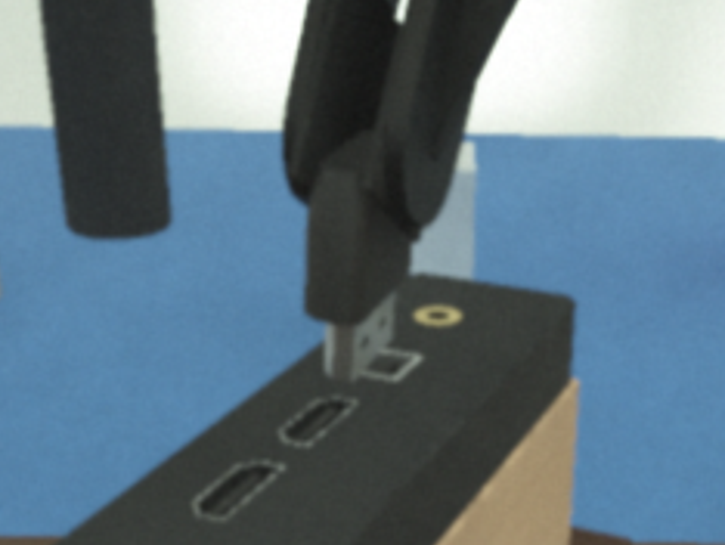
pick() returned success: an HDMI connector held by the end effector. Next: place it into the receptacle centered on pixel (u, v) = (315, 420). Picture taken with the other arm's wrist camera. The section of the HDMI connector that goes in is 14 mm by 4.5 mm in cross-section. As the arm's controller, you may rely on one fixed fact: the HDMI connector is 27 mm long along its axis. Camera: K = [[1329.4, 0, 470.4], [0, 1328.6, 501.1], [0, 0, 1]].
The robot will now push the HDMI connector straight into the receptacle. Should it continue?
Not yet. Swing the HDMI connector's top 4° left and 4° farther from the camera, pivoting on its tip. Roll it 4° clockwise, as seen from its top. Shift the HDMI connector 0.0056 m left and 0.0077 m farther from the camera. Then slide it straight in.
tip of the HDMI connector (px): (355, 358)
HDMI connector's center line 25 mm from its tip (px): (365, 169)
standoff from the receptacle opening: 0.0123 m
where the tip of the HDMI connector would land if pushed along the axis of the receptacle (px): (357, 444)
